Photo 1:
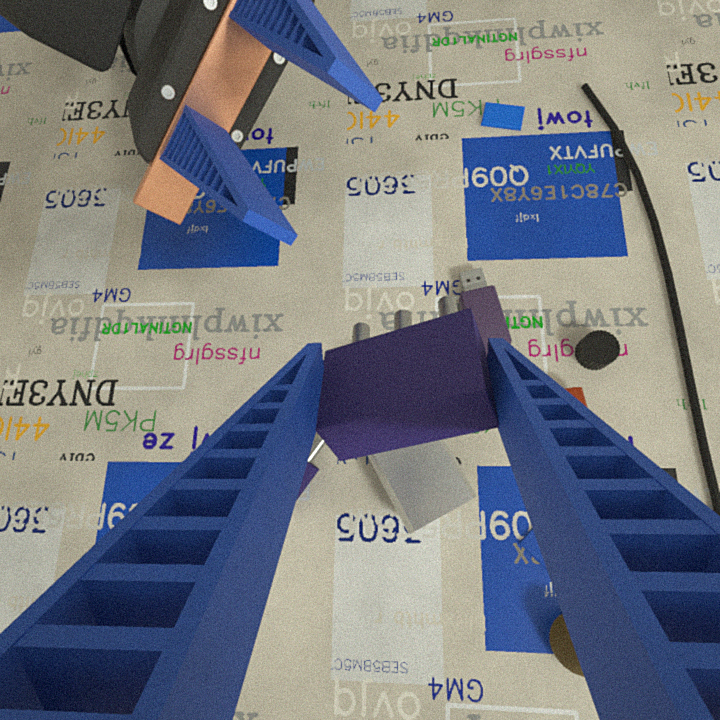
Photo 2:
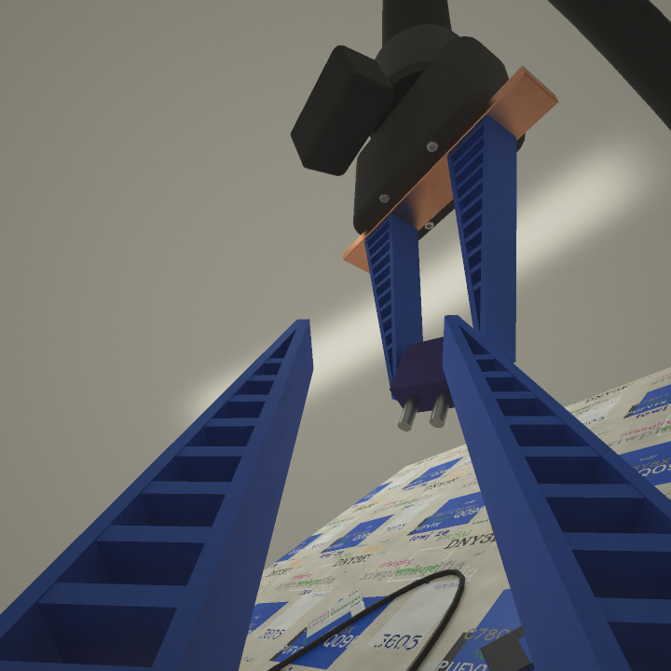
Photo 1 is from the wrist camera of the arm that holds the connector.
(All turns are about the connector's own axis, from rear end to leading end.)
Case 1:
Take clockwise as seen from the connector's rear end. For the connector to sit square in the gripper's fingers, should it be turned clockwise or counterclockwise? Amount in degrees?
19° clockwise
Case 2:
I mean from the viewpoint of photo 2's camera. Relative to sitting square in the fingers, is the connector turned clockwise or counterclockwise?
Clockwise
